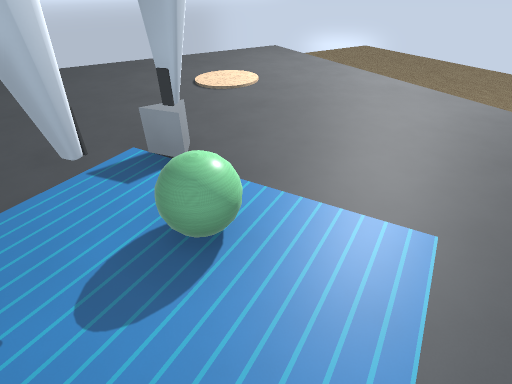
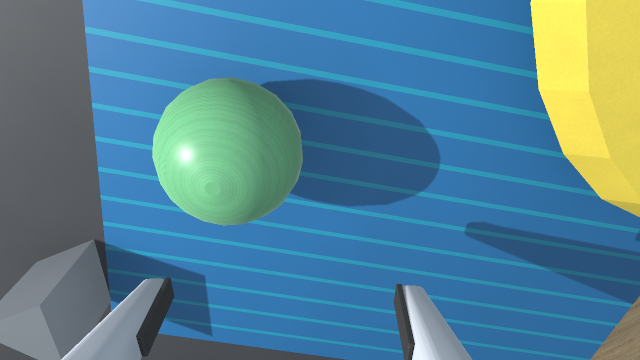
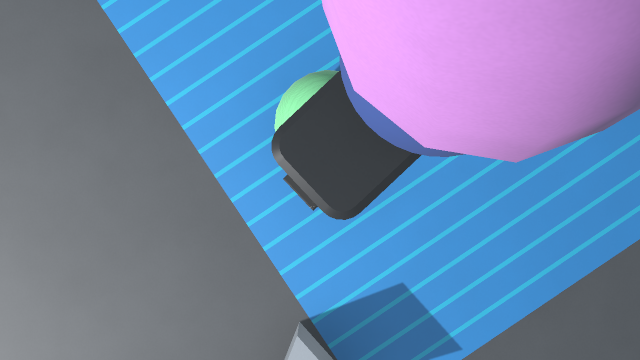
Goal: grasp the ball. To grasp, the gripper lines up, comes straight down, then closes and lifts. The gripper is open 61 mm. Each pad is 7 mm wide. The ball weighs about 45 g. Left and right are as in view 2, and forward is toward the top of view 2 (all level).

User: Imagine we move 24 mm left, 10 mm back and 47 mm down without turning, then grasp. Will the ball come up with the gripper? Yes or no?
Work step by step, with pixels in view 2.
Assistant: Open fingertips: [156, 218] and [314, 222]
Their height above the table: 30 mm
Way in: clear.
The fingers overlap it by 7 mm from their tips.
They only catch its edge, so the first finger pushes it aside.
Answer: No

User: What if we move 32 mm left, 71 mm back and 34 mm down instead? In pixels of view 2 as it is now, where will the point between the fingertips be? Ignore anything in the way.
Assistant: [225, 353]

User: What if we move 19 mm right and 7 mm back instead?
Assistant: [351, 310]

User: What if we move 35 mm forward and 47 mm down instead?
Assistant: [292, 111]
